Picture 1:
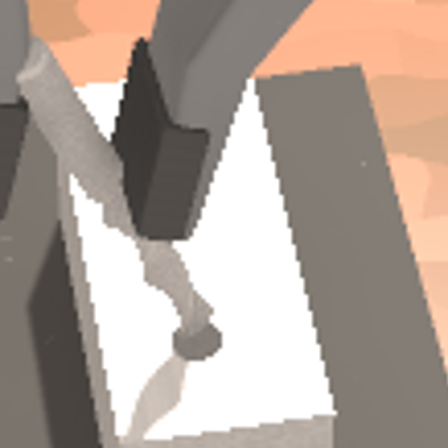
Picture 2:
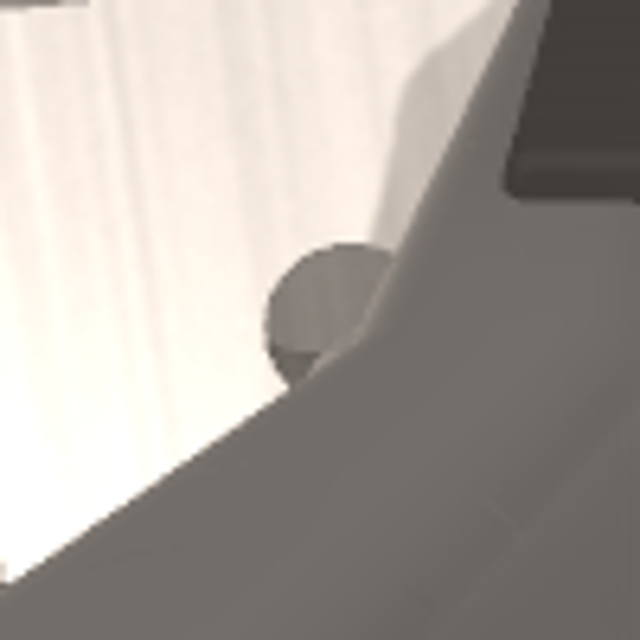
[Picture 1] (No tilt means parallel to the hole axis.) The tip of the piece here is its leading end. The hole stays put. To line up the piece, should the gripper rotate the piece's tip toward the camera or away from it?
Rotate the tip 9° toward the camera.

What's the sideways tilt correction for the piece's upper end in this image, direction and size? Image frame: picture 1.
Right, 18°

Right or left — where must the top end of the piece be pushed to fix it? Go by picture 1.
It must be pushed to the right.

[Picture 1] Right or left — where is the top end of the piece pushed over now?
It is pushed over to the left.

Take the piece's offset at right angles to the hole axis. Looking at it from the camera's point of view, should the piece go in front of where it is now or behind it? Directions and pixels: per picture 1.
front

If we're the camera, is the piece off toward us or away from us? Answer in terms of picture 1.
away from us

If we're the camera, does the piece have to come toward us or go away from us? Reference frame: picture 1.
toward us
